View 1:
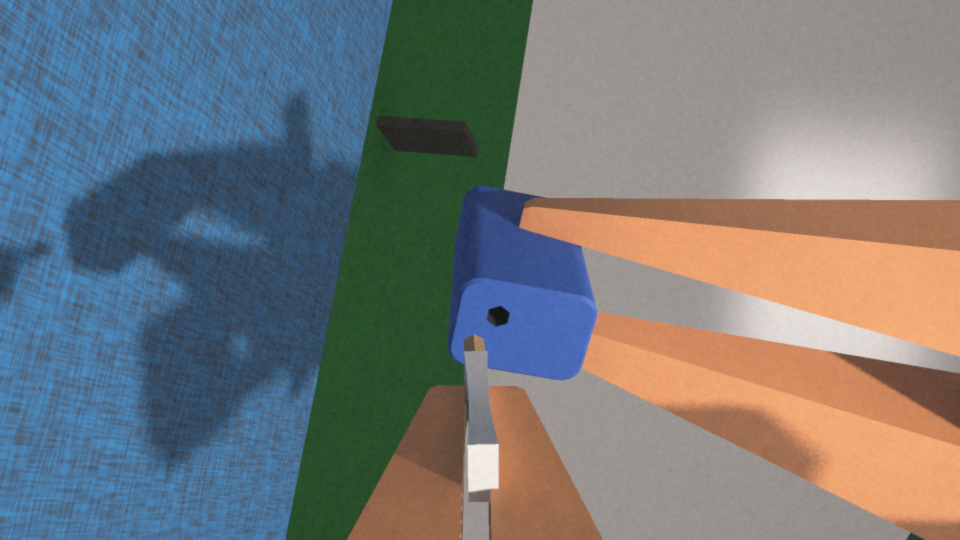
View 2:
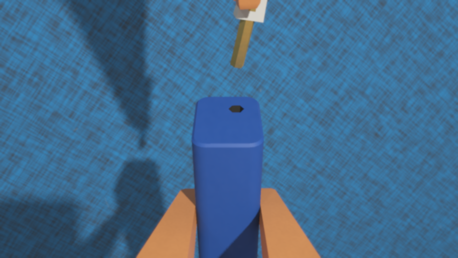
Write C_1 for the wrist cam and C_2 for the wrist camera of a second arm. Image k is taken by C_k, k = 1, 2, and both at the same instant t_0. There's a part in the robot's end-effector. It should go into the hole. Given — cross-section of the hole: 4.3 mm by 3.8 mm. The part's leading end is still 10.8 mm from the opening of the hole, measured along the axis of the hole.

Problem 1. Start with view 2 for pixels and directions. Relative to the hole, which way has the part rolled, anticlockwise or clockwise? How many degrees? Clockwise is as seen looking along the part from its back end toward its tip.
Anticlockwise, 12 degrees
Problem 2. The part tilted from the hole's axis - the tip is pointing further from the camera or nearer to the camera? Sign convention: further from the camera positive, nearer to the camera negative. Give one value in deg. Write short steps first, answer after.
If it were straight, the part would be seen about 66° from end-on
It's seen about 67° from end-on
Its back end leans 67 - 66 = 1° further from the camera, so its tip points nearer to the camera
=> -1
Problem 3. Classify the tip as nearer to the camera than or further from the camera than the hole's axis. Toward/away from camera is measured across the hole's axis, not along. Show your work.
View 2: tip at x=236, y=65, hole at x=236, y=108
View 1: tip at x=473, y=344, hole at x=498, y=316
Let g be the gap along the axis, d the offset away from view 2's camera, and s the offset to the right in view 2
s ≈ 0.0 mm
In view 2 it looks 11.5 mm out along the axis: 0.86 g + 0.5 d = 11.5
In view 1 it looks -4.1 mm across the axis (right is positive): -0.97 d + 0.26 s = -4.1
Solving: g = 10.9 mm, d = 4.2 mm
=> Further
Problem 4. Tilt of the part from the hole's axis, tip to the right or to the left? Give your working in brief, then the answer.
Tip at x=236, y=65
10 mm back along its center line: x=245, y=29
If it were straight, that would be at x=236, y=28
The difference has a component of 8.4 px to the right
At about 3.97 px/mm, that's 8.4 / 3.97 = 2.1 mm
Its back end leans asin(2.1 / 10) = 12° that way, so its tip points to the left
=> Left
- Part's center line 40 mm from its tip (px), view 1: x=482, y=458
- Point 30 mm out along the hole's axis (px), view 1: x=501, y=420
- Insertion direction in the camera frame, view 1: [0.00, -0.45, 0.90]
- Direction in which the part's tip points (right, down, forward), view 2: [-0.21, 0.82, 0.53]
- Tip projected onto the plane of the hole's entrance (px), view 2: x=236, y=101
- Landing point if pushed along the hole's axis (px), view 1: x=474, y=311
